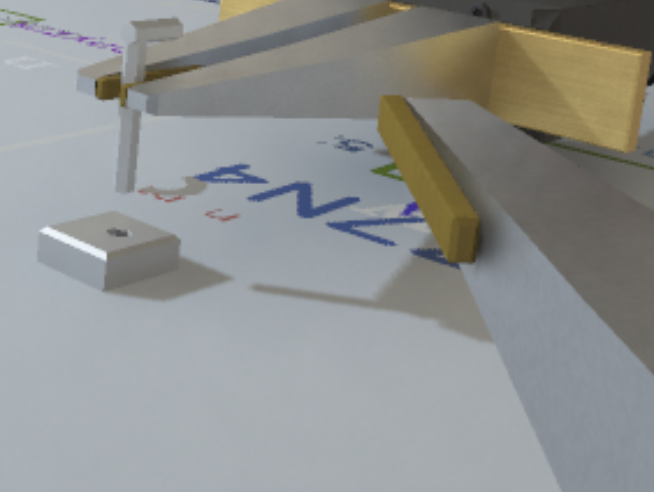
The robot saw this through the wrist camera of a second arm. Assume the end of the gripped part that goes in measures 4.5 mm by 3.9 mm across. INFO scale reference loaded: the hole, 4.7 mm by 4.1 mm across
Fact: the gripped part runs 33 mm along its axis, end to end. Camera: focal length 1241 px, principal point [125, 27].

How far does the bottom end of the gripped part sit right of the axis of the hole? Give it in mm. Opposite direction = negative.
0.0
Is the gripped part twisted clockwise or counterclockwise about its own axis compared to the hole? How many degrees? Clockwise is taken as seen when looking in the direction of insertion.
Unclear from this view: probably between 28 deg clockwise and 19 deg counterclockwise. I'd look again from closer, or from another side.
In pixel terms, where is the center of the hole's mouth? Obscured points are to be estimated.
[119, 232]
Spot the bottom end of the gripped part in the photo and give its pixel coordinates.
[123, 190]
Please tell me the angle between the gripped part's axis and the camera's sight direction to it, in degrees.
73 deg
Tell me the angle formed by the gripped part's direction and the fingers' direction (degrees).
90 deg
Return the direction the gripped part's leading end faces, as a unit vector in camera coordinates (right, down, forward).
[-0.08, 0.98, 0.17]
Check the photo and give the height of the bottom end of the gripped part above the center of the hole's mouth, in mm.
8.4 mm
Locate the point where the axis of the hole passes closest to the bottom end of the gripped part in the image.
[123, 190]
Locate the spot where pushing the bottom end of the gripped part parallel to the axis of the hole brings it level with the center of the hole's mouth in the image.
[119, 232]
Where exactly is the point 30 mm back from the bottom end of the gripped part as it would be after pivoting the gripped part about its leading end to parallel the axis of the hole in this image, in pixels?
[136, 37]
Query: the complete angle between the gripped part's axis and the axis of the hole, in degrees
0 deg
